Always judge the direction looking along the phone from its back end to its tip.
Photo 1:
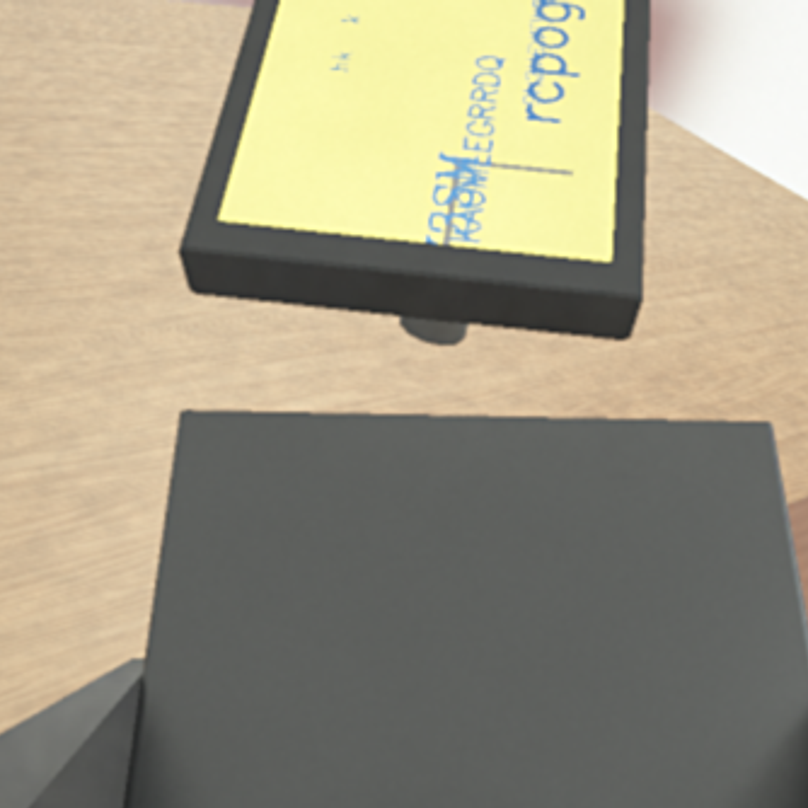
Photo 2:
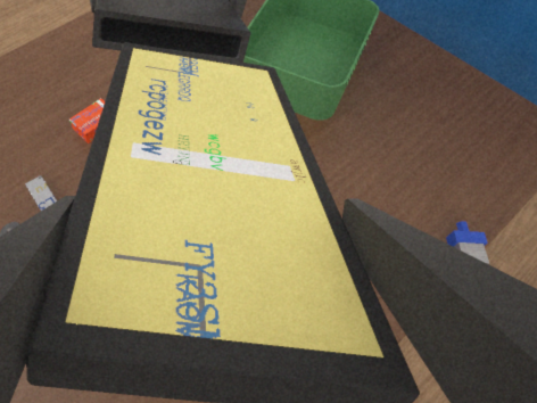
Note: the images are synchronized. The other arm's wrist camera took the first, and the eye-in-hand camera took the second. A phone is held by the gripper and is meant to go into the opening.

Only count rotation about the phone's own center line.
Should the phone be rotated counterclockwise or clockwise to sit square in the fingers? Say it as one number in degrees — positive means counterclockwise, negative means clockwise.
+9
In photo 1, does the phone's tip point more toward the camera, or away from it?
Toward
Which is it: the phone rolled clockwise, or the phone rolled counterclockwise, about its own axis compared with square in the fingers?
Clockwise
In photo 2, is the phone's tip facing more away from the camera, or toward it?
Away
